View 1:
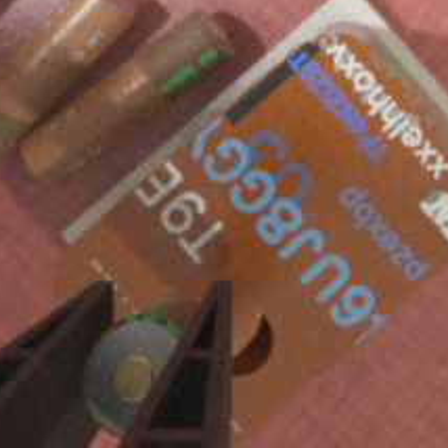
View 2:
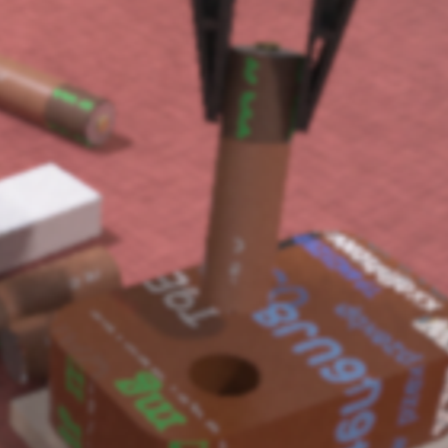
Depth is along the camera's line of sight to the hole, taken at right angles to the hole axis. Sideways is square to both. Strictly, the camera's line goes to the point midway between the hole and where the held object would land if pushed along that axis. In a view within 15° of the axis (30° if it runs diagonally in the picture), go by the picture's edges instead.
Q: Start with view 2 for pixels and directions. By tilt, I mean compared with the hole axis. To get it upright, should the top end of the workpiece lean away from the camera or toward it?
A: toward
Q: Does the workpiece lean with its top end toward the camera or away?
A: away
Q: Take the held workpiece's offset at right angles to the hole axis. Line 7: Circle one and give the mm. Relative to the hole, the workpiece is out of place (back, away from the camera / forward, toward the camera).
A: Back, away from the camera, 10.6 mm
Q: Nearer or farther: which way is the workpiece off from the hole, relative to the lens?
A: Farther
